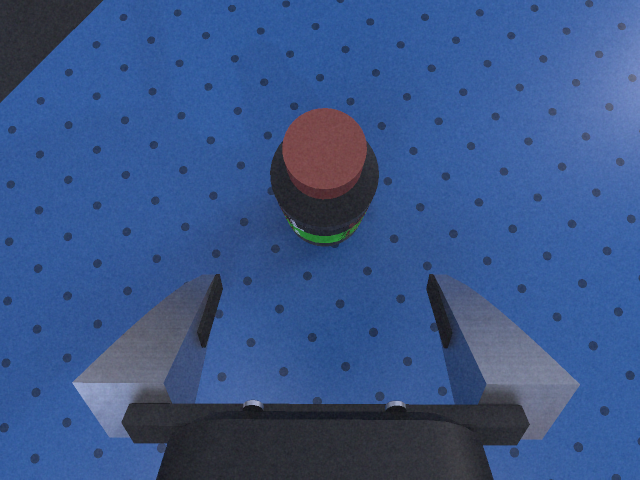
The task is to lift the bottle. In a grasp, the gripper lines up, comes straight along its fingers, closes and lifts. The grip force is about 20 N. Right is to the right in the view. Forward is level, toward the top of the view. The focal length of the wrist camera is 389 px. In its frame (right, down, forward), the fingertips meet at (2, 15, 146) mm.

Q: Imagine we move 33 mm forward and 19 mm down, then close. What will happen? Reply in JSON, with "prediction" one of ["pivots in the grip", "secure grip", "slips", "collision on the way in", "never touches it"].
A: {"prediction": "secure grip"}
